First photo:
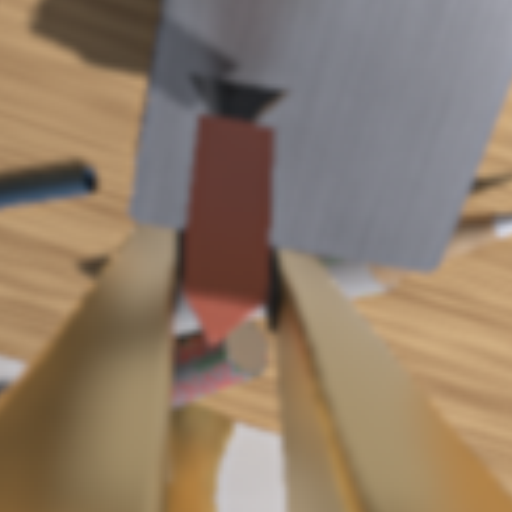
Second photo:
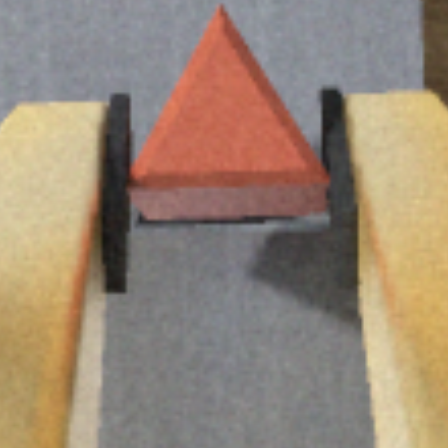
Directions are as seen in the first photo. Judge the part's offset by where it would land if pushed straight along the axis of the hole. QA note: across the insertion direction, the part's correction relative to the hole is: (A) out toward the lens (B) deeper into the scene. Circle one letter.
B
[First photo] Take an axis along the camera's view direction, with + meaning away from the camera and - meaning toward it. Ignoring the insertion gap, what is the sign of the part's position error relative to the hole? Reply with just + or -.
-
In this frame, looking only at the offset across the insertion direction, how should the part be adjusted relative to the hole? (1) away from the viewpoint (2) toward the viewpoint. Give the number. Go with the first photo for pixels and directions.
1
